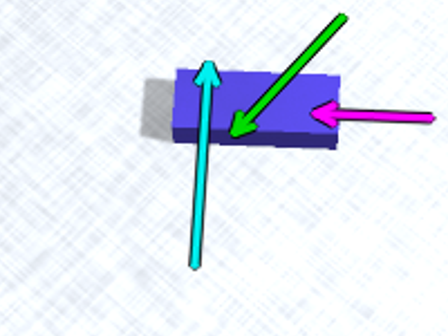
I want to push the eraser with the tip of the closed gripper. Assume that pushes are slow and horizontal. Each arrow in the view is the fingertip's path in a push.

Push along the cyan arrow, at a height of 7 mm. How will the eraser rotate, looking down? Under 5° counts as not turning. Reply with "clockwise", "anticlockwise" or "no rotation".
clockwise

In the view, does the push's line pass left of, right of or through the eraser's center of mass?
Left of it

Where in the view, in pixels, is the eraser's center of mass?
[256, 109]

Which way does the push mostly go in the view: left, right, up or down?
up
